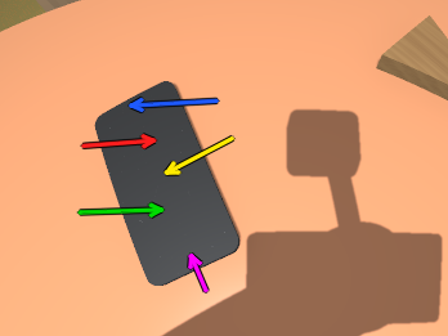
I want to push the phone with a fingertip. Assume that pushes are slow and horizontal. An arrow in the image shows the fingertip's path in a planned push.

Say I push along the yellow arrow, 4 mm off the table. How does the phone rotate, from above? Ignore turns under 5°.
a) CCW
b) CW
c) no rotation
c

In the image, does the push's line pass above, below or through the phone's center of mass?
Through it

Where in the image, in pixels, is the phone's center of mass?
[159, 176]

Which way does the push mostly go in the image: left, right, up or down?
left

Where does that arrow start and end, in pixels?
From [232, 138] to [166, 172]
